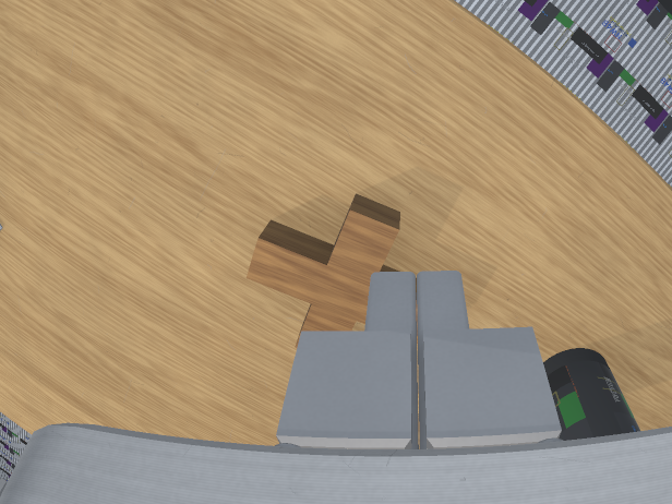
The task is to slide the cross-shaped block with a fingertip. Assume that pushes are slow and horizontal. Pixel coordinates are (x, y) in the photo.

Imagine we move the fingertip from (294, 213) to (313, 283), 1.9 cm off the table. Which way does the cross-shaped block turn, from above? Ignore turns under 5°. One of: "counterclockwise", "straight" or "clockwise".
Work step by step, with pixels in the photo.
In the photo, it goes mostly down.
The center of mass is at (344, 282). Projected to the push's height, it's at (343, 287).
The push's line passes left of the center of mass.
Pushing down, left of the center of mass, turns it counterclockwise.
Answer: counterclockwise
